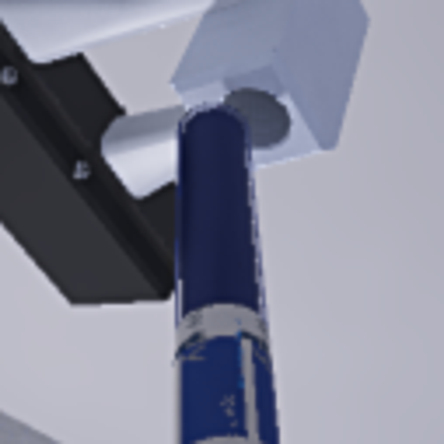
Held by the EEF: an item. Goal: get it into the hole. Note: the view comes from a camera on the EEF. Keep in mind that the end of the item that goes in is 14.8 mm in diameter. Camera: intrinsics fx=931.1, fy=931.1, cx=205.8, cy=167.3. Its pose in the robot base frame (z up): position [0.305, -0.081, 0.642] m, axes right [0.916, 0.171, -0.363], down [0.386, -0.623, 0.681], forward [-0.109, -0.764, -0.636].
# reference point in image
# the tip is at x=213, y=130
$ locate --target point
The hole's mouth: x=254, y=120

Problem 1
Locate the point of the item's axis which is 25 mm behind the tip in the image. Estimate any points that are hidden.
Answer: x=216, y=207

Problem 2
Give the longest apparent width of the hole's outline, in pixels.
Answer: 73 px

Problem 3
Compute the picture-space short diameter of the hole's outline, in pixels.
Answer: 55 px

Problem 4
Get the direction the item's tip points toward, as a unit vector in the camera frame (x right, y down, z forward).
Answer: [-0.02, -0.60, 0.80]

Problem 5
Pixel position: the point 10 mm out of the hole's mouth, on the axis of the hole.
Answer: x=242, y=150

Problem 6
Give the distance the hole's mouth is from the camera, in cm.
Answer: 19.4 cm

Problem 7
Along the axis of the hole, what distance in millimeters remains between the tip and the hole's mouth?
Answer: 7 mm

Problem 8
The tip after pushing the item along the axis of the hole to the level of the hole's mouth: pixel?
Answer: x=221, y=110

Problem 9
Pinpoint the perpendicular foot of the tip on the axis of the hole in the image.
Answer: x=246, y=139

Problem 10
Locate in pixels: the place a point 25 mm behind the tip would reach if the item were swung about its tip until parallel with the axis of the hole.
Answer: x=178, y=214

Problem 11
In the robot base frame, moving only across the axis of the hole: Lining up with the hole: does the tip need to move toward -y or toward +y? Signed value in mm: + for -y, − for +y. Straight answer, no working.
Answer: 0

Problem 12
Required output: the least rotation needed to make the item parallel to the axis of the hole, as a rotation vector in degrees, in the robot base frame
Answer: [9, -15, 1]

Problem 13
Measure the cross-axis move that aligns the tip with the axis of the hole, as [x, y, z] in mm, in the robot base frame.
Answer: [7.1, 0.4, -0.7]

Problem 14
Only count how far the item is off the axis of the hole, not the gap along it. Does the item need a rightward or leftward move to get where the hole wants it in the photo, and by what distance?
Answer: Rightward, 7 mm

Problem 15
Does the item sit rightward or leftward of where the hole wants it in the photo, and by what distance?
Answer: Leftward, 7 mm

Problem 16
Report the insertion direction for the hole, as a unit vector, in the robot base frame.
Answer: [-0.09, -0.09, -0.99]

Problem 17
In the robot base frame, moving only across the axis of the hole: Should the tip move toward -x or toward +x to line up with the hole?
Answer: +x

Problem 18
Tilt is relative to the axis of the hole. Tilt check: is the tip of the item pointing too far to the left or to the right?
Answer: left

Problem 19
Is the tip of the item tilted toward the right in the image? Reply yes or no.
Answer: no

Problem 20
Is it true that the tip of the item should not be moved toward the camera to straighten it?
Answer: No

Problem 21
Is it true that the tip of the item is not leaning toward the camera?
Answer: Yes
